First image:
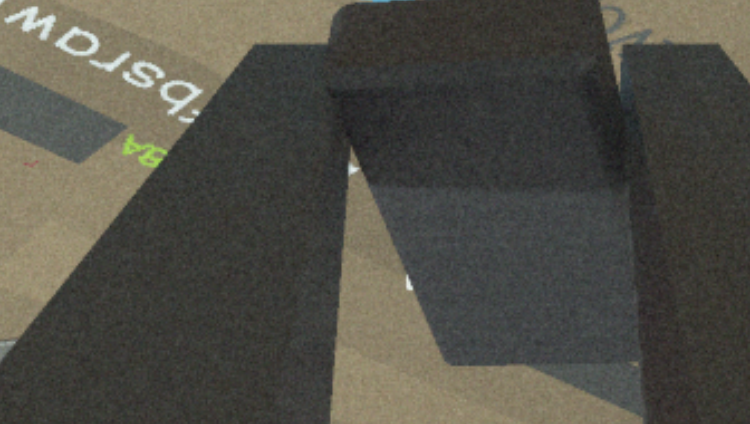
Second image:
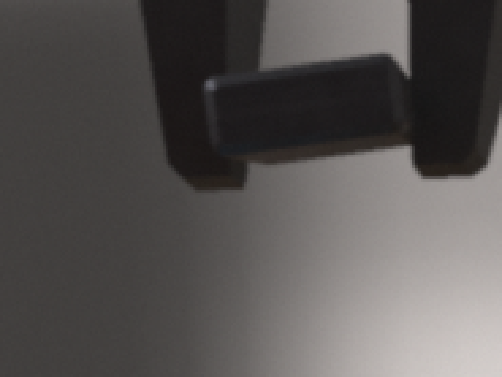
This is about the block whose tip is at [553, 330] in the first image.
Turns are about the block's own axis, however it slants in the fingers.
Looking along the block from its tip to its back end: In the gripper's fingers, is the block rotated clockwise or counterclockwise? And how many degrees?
counterclockwise, 5°

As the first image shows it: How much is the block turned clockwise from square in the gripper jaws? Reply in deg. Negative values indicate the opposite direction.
5

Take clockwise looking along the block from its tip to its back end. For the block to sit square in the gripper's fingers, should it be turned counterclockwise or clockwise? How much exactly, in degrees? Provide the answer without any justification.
clockwise, 5°
